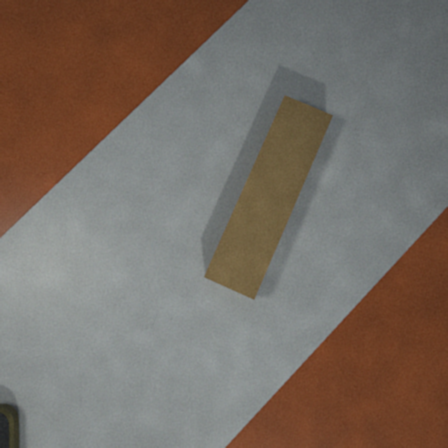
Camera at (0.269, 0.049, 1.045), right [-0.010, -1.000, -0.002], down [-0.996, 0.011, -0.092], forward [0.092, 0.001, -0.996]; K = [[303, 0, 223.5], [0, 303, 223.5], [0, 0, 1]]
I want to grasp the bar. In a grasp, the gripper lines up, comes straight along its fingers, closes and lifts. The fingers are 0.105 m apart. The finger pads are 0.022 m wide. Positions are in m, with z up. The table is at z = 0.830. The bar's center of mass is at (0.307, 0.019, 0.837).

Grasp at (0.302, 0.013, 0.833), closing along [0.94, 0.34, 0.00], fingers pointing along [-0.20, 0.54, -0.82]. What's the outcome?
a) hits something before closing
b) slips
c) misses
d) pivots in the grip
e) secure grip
a

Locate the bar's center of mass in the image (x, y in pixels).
(268, 196)
